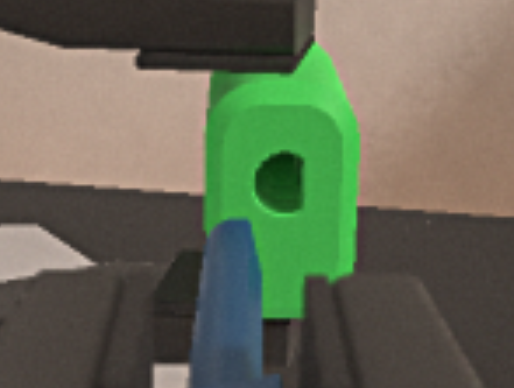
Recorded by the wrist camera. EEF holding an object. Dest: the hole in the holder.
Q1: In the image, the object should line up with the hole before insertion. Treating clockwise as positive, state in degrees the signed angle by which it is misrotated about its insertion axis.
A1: -12.6°
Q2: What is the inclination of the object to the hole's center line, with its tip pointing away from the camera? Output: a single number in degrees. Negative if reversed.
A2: 0.7
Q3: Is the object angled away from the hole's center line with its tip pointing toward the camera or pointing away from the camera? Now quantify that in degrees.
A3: away, 0.7°
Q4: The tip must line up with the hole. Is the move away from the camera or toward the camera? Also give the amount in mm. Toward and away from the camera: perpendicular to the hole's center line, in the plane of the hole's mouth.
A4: toward, 2 mm
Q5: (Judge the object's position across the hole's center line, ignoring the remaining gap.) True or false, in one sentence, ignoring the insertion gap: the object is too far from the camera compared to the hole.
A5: True, it is too far from the camera.
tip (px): (237, 248)
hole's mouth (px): (284, 184)
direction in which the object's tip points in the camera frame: [0.01, -0.48, 0.87]
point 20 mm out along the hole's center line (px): (292, 237)
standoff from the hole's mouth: 16 mm
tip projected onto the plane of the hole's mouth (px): (237, 204)
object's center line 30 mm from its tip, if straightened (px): (238, 365)
